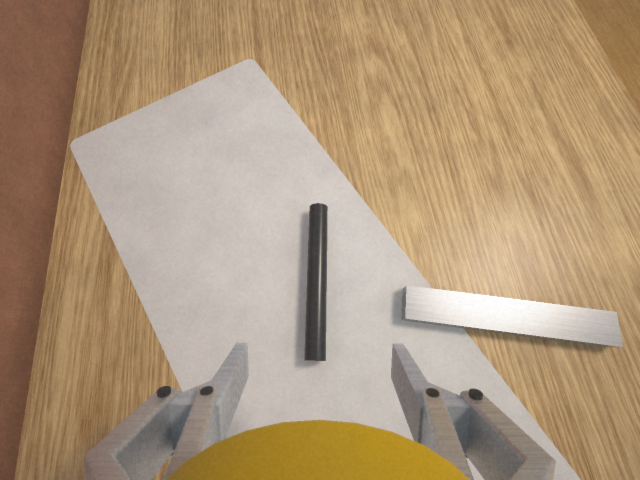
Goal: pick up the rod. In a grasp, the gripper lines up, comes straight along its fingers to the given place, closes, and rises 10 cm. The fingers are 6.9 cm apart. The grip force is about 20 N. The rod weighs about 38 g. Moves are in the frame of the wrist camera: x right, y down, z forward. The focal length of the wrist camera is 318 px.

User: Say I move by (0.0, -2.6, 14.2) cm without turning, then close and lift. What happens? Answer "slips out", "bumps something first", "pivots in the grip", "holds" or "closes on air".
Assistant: slips out

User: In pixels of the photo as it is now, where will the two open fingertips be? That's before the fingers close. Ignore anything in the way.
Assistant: (282, 274) and (356, 274)

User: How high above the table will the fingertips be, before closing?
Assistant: 2.0 cm

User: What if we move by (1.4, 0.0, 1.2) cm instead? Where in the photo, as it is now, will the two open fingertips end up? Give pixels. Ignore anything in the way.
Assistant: (281, 350) and (414, 351)

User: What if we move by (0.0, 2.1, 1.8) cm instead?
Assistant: (255, 386) and (384, 387)

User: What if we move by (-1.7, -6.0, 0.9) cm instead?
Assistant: (218, 235) and (354, 236)

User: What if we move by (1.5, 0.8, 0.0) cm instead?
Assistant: (280, 375) and (423, 376)

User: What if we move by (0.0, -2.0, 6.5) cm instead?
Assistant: (269, 295) and (370, 296)

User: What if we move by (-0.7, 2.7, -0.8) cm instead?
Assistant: (228, 425) and (379, 426)

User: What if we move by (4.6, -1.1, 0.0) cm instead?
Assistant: (344, 335) and (487, 336)

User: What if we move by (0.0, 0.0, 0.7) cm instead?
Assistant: (251, 354) and (388, 355)
